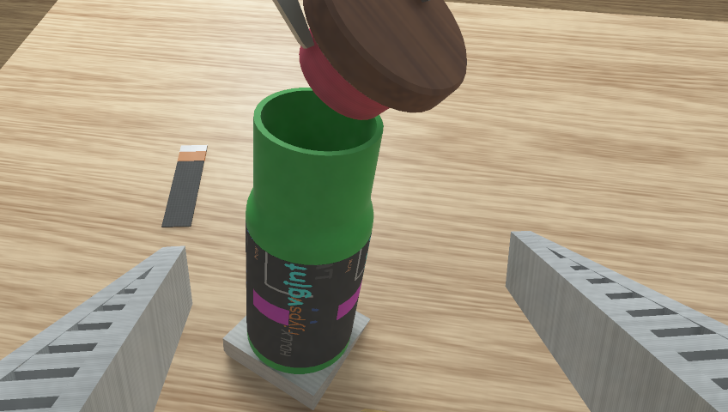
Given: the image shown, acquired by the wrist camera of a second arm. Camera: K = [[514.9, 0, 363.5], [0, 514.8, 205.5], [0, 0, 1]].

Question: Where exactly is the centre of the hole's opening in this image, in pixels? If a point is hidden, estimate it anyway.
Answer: [319, 118]
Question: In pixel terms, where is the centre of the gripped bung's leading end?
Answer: [345, 74]
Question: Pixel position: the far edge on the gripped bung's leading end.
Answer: [354, 43]
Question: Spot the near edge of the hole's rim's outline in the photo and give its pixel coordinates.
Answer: [315, 150]
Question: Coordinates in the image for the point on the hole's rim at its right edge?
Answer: [376, 125]
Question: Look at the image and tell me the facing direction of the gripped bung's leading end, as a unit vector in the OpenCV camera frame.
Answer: [-0.57, 0.40, 0.72]
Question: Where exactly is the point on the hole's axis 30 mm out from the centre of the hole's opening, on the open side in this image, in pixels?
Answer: [330, 2]
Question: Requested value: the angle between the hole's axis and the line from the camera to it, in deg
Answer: 60 degrees
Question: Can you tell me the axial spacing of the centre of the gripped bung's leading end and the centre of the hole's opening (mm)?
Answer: 11 mm
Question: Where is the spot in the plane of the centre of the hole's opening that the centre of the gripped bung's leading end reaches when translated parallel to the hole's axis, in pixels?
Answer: [340, 112]
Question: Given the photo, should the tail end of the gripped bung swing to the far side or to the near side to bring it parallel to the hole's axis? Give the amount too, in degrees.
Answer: Far side, 19 degrees
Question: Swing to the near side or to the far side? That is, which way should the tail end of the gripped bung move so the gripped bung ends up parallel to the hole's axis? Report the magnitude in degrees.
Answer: Far side, 19 degrees
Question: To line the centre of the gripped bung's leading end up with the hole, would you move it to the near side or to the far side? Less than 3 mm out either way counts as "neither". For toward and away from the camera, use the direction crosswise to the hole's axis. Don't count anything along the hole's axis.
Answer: Near side
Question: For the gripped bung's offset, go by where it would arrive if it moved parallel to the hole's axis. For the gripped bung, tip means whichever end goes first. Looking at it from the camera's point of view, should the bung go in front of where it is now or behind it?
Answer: front
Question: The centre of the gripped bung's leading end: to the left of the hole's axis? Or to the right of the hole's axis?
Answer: Right
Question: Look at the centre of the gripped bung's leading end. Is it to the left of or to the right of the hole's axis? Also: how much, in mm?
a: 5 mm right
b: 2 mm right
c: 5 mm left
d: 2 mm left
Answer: a
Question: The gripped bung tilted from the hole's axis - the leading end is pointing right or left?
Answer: Left
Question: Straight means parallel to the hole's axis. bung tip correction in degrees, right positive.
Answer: 27
